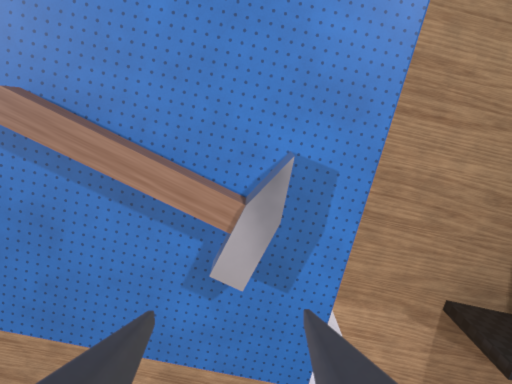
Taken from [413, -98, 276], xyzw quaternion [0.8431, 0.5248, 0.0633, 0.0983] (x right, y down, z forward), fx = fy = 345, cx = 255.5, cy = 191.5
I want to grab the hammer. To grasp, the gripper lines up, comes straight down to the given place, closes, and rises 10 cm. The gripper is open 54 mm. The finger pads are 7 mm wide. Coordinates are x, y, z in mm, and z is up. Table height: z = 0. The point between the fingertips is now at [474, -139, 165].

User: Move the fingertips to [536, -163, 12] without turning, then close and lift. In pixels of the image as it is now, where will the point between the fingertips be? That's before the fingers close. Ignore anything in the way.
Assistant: [250, 280]

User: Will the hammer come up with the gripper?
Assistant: No
